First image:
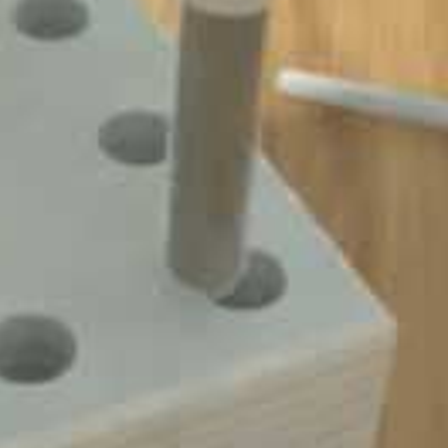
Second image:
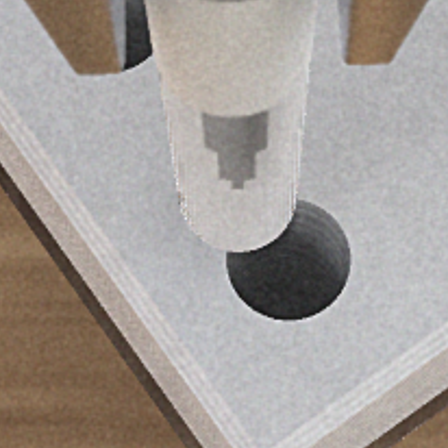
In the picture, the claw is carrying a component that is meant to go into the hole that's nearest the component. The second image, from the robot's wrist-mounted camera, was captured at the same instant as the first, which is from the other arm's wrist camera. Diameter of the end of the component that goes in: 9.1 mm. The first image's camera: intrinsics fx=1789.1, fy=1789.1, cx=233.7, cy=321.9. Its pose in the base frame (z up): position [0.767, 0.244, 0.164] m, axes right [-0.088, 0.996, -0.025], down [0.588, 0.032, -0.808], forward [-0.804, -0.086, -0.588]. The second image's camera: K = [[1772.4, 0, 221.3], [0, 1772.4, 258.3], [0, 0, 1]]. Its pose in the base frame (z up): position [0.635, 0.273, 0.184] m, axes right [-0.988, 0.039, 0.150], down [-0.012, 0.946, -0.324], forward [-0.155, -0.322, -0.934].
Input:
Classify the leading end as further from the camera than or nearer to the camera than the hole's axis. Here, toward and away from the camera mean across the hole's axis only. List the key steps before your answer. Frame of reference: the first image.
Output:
The first image: leading end at (202, 272), hole at (241, 277)
The second image: leading end at (238, 197), hole at (288, 259)
Let g be the gap along the axis, d the offset away from the first image's camera, and s the offset to the right in the first image
s ≈ -4.3 mm
In the first image it looks 0.1 mm out along the axis: 0.71 g + 0.71 d + 0.01 s = 0.1
In the second image it looks -4.3 mm across the axis (right is positive): 0.99 d + 0.15 s = -4.3
Solving: g = 3.9 mm, d = -3.7 mm
Answer: nearer

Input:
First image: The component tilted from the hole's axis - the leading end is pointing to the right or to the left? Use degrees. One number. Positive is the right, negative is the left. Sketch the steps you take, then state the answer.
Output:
Leading end at (202, 272)
30 mm back along its center line: (221, 44)
If it were straight, that would be at (222, 44)
The difference has a component of 0.6 px to the left
At about 10.75 px/mm, that's 0.6 / 10.75 = 0.1 mm
Its back end leans asin(0.1 / 30) = 0° that way
Answer: 0

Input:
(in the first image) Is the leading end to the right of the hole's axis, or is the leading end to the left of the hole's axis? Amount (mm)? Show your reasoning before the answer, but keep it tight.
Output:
Leading end at (202, 272), hole at (241, 277)
Gap along the axis ≈ 3.9 mm
Pushed straight in, it lands at (199, 298)
Its miss has a component of 39.8 px to the left
Scale that way ≈ 9.3 px/mm
Offset = 39.8 / 9.3 = 4.3 mm
Answer: left, 4.3 mm

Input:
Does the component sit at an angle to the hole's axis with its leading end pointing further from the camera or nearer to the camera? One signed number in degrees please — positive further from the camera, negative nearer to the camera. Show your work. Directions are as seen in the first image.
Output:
Leading end at (202, 272)
30 mm back along its center line: (221, 44)
If it were straight, that would be at (222, 44)
The difference has a component of 0.4 px further from the camera
At about 6.65 px/mm, that's 0.4 / 6.65 = 0.1 mm
Its back end leans asin(0.1 / 30) = 0° that way
Answer: 0
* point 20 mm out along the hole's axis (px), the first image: (257, 137)
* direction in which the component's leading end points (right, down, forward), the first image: [-0.07, 0.69, 0.72]
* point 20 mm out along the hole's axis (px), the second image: (293, 197)
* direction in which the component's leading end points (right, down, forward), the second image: [0.02, 0.21, 0.98]
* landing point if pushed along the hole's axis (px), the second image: (238, 209)
